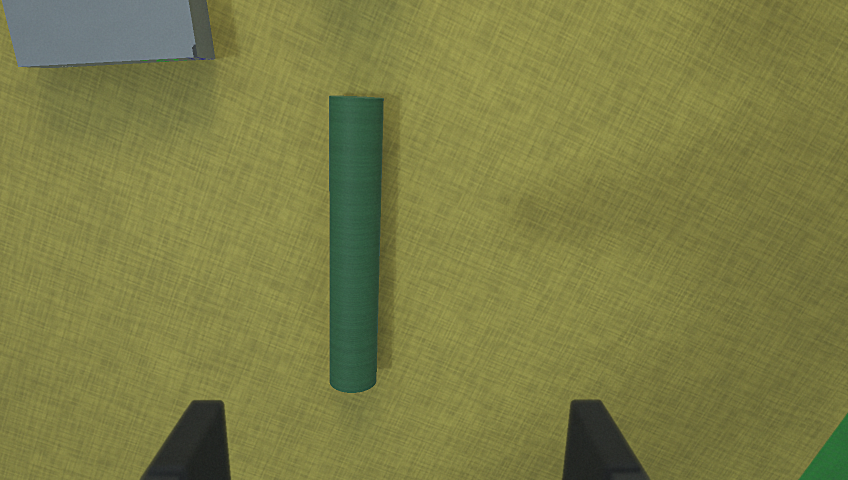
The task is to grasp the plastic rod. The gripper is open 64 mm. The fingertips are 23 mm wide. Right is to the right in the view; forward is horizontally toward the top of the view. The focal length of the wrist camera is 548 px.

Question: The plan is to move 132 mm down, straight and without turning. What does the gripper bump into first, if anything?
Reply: Nothing

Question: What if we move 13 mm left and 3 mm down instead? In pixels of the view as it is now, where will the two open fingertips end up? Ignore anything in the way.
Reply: [166, 452] and [495, 450]

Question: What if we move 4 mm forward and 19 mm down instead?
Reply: [253, 387] and [541, 387]
